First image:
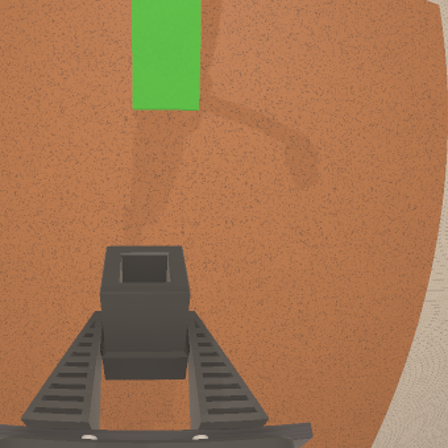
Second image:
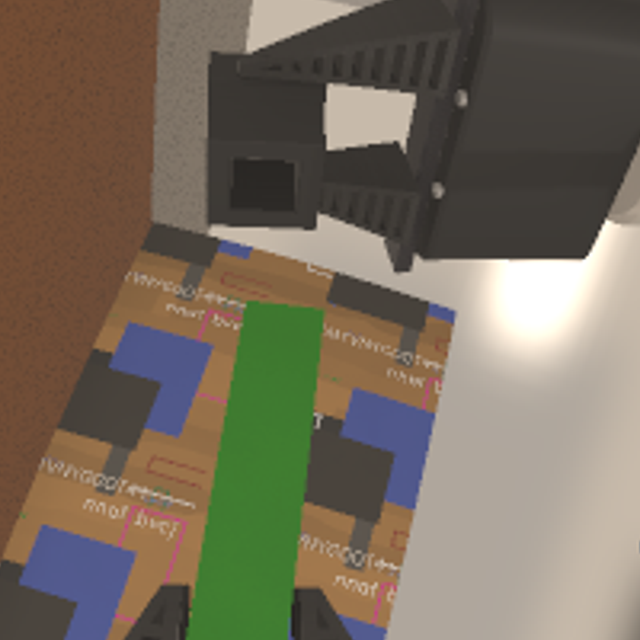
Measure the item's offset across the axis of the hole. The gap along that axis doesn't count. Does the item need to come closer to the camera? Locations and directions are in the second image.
No.
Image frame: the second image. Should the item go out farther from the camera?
Yes
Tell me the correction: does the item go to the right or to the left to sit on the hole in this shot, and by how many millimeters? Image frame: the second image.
To the left, 4.7 millimeters
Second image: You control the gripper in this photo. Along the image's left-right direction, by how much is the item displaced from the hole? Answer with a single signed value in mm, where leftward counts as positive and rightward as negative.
-4.7 mm
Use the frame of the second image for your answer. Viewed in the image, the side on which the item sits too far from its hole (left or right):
Right
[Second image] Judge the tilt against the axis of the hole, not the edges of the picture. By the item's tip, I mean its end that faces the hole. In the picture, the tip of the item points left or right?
right
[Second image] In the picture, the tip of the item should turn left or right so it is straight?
left
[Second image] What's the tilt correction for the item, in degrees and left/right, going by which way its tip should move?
6.1° left
